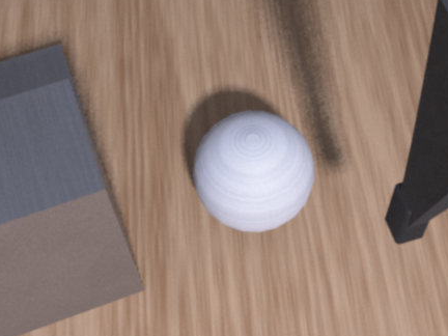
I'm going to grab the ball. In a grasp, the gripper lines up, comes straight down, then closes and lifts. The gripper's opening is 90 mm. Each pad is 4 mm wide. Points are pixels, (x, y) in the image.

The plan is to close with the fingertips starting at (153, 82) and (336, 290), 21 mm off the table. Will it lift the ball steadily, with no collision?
Yes.
